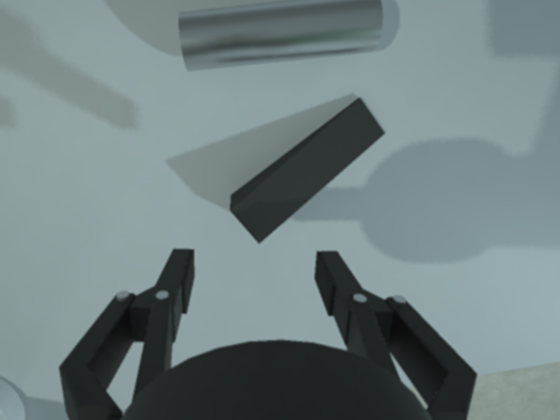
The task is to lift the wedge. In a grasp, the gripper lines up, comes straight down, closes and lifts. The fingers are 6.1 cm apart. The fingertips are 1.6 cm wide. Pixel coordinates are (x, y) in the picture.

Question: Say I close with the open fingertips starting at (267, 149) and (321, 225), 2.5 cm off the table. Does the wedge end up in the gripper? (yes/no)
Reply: no
